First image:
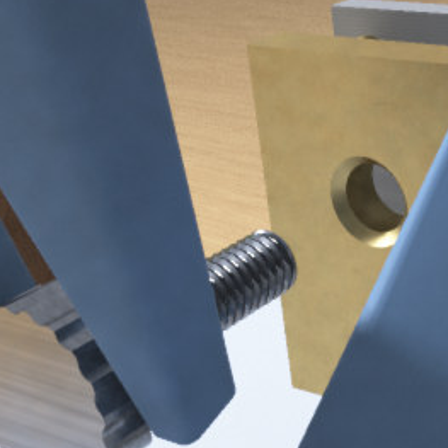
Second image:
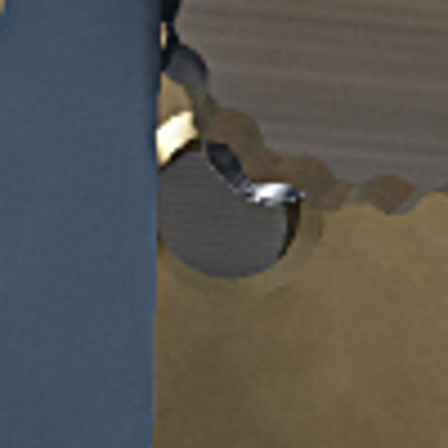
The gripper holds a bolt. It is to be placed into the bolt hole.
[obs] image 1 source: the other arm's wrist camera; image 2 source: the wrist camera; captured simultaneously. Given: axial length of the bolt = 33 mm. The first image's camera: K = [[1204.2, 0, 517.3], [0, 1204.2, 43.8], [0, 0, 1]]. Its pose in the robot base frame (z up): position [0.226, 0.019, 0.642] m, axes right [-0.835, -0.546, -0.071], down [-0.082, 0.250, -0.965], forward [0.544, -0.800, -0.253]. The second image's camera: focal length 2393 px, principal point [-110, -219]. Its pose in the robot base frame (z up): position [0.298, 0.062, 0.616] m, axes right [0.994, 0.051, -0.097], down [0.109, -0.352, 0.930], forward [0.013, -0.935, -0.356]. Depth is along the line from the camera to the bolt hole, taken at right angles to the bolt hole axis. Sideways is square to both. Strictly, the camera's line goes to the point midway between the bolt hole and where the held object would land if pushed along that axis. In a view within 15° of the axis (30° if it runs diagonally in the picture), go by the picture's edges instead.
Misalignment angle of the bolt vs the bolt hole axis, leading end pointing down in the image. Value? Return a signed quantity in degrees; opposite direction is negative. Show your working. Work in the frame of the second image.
Leading end at [268, 136]
20 mm back along its center line: [331, 45]
If it were straight, that would be at [331, 46]
The difference has a component of 0.4 px up in the image
At about 20.03 px/mm, that's 0.4 / 20.03 = 0.0 mm
Its rear end leans asin(0.0 / 20) = 0° that way
So: 0
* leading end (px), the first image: [272, 260]
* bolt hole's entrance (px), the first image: [368, 201]
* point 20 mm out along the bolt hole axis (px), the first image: [262, 264]
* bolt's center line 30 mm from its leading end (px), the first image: [59, 387]
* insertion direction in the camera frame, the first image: [0.51, -0.25, 0.82]
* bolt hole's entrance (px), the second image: [229, 200]
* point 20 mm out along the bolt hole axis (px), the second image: [278, 131]
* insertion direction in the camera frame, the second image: [0.00, 0.36, 0.93]
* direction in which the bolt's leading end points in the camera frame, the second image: [-0.01, 0.36, 0.93]
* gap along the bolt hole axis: 18.6 mm
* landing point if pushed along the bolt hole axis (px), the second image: [224, 199]
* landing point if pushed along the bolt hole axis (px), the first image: [370, 202]
